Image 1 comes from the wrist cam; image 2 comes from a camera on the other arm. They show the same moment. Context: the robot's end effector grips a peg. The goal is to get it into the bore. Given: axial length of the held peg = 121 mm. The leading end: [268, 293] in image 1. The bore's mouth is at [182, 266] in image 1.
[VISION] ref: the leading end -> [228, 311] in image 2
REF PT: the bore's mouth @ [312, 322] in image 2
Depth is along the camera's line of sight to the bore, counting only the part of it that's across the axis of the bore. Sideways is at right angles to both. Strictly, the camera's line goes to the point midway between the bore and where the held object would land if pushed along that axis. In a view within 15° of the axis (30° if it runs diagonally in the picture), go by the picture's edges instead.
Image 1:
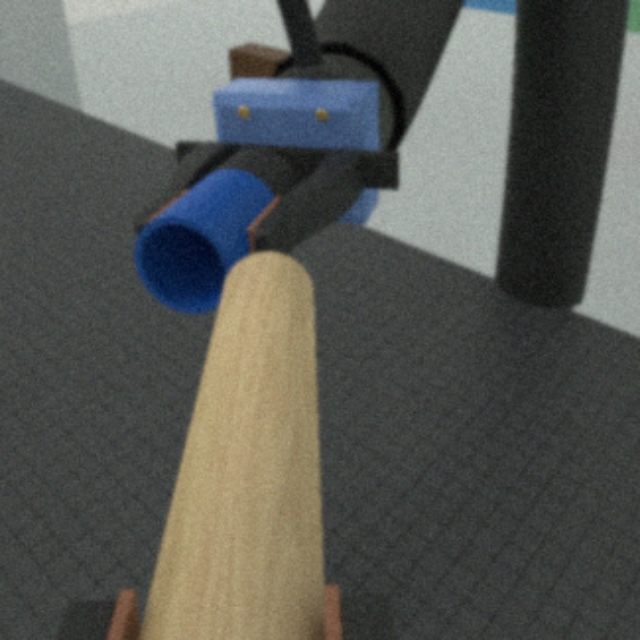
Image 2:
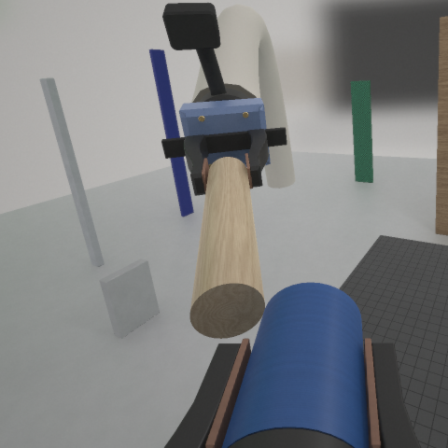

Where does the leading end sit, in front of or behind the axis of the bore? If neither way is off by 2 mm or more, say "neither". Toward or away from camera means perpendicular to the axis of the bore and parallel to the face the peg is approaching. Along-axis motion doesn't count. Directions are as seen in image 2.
Behind
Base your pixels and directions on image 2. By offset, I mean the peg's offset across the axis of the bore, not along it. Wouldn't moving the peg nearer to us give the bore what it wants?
Yes
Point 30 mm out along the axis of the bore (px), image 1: [129, 318]
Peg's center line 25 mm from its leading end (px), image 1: [264, 338]
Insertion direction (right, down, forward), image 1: [0.30, -0.36, 0.88]
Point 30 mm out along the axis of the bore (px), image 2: [319, 266]
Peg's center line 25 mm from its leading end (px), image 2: [228, 266]
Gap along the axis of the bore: 6.6 mm
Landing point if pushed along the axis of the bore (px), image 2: [222, 326]
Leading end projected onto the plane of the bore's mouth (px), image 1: [276, 282]
